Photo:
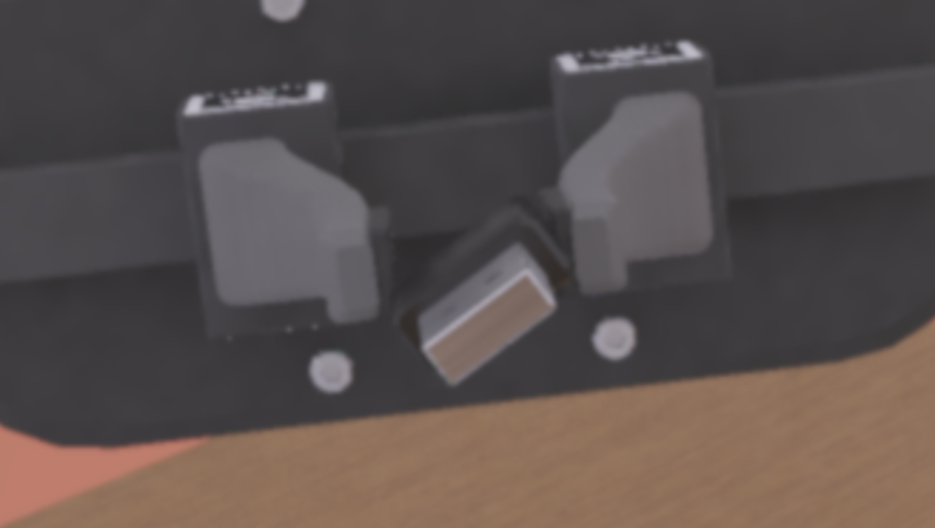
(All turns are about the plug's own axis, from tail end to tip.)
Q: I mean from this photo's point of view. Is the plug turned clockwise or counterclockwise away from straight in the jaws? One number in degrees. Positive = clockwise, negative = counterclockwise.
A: -31
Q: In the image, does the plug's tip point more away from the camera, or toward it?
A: Toward
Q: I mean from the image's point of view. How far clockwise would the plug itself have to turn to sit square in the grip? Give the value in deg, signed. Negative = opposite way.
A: 31
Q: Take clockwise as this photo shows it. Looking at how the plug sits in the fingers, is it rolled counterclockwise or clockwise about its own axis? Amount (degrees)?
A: Counterclockwise, 31°
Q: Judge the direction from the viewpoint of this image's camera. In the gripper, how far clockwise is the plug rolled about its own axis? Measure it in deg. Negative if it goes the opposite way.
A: -31
